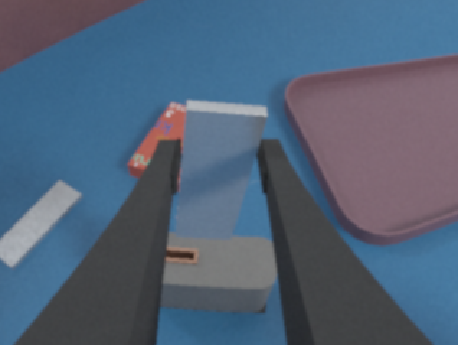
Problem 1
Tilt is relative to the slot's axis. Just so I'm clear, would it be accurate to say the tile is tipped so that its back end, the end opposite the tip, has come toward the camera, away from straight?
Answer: No

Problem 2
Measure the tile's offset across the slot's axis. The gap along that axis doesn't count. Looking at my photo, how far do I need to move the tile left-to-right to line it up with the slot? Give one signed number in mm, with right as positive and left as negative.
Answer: -17 mm

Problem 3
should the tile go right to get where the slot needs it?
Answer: no

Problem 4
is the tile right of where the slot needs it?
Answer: yes

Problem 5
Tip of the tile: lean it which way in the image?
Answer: Right

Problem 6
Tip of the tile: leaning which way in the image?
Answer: Left

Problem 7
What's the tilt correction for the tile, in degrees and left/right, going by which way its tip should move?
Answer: 8.4° right

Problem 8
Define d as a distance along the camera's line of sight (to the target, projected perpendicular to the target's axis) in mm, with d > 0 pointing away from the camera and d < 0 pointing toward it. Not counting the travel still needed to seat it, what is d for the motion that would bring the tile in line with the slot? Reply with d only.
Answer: 6

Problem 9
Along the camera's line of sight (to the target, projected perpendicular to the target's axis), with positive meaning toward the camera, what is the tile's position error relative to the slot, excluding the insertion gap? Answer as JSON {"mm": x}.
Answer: {"mm": 6}

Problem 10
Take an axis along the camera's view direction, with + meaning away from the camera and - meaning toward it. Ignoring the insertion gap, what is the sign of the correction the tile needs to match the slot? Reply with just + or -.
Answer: +

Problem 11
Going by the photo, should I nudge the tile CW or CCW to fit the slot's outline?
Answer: Nudge it 3.6° CW.

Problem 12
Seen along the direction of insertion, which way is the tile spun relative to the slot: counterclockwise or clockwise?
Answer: It's spun counterclockwise.
